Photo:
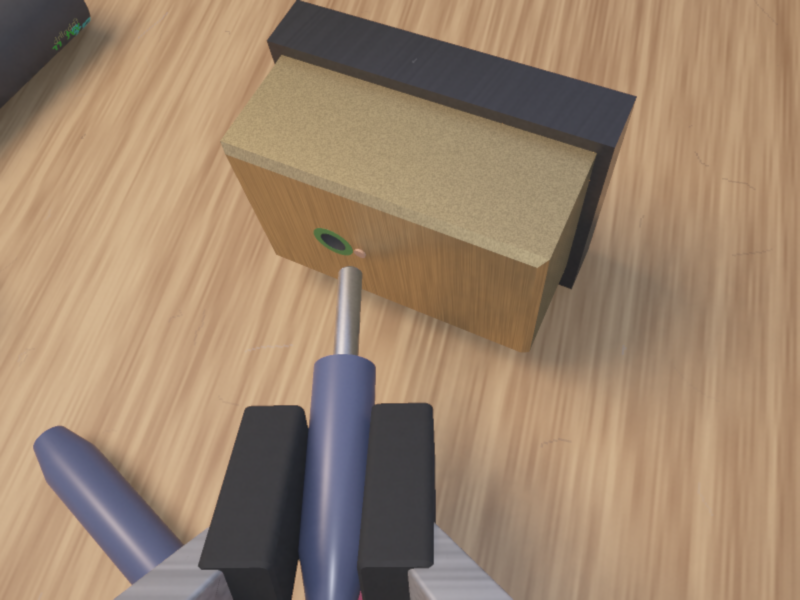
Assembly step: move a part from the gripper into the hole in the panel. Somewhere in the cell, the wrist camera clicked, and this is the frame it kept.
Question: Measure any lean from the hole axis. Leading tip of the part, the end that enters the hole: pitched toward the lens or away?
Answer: Away
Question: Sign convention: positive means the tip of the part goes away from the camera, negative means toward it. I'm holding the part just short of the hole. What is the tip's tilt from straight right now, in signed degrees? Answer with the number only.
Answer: 15.8
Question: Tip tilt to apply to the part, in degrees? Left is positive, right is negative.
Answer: -21.3°
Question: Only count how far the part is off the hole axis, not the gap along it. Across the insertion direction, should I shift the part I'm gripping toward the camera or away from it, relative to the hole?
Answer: I should shift it toward the camera.
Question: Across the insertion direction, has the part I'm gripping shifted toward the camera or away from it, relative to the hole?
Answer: It has shifted away from the camera.
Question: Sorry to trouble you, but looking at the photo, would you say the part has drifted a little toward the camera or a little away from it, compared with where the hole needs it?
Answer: away
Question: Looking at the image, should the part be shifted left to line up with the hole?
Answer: Yes
